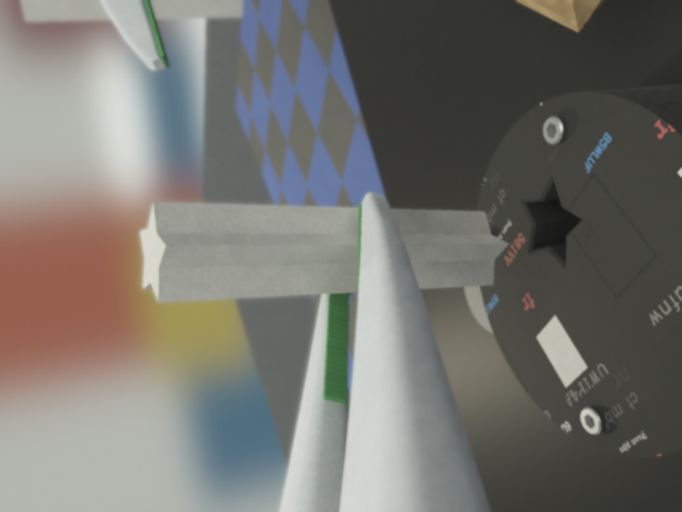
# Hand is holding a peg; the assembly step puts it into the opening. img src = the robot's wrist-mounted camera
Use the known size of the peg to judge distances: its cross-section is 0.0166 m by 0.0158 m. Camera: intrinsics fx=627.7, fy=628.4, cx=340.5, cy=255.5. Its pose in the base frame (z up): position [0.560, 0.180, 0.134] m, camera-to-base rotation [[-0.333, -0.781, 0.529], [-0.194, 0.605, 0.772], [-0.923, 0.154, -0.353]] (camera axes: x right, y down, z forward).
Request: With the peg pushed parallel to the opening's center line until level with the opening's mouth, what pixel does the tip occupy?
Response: (569,234)
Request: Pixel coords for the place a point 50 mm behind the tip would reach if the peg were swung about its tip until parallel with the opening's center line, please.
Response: (267,288)
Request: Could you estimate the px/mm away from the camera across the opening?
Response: 2.7
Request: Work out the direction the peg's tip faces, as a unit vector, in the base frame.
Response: [0.00, 0.22, -0.97]
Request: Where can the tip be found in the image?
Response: (480,249)
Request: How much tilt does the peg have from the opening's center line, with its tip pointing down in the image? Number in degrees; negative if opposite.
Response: 7.1
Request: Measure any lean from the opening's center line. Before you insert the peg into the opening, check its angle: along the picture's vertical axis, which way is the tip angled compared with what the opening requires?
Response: Down
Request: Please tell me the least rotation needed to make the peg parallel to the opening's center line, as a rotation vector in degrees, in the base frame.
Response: [-13, 0, 0]
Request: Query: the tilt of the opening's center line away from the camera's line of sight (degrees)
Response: 50.8 degrees
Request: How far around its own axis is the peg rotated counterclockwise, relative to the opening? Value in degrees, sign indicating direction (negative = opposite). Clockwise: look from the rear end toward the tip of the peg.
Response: 5.7
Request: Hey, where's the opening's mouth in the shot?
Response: (548,223)
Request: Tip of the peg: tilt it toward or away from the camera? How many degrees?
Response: Toward, 10.8°
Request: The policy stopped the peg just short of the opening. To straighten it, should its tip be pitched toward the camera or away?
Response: Its tip should be pitched toward the camera.
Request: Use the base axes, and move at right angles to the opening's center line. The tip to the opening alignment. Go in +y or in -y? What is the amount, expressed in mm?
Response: +y, 4 mm
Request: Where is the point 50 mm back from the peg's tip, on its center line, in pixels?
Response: (280,252)
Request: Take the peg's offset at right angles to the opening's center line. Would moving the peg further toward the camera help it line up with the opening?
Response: No
